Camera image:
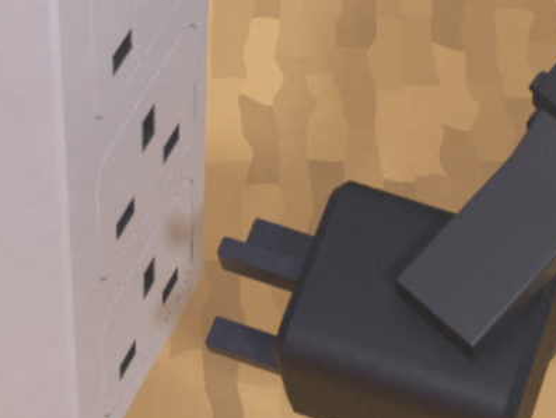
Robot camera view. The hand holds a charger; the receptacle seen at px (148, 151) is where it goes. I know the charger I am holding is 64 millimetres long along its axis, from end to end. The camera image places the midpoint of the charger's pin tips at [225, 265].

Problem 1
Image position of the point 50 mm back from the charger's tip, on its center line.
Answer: [466, 345]

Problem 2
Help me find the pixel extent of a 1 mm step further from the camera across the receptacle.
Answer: 1.3

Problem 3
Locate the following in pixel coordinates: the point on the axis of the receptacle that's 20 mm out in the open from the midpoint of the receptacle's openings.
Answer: [236, 184]

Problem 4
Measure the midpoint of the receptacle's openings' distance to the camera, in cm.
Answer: 43.5 cm

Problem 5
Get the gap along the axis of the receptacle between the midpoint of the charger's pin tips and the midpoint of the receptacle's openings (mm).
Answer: 26 mm

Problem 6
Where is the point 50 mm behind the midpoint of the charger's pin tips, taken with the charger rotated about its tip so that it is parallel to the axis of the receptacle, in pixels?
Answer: [463, 356]

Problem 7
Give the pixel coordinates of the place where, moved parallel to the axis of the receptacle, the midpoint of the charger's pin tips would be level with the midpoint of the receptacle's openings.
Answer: [107, 220]

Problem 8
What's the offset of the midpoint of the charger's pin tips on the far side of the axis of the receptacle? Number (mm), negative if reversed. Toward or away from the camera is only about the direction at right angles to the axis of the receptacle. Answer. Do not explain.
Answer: -10

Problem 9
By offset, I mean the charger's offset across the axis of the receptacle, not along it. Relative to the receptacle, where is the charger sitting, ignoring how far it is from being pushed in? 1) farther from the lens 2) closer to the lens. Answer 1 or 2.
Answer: 2

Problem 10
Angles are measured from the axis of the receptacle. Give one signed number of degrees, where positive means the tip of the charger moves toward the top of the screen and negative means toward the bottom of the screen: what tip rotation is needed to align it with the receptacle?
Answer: 2.4

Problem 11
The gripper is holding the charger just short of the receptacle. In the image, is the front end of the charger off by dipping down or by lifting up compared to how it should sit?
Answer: down

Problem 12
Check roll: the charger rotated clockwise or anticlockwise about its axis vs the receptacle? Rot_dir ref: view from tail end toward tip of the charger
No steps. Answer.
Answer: anticlockwise

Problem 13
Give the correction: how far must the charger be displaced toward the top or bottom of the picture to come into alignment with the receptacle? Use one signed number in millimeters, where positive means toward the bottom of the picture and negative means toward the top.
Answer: -16 mm
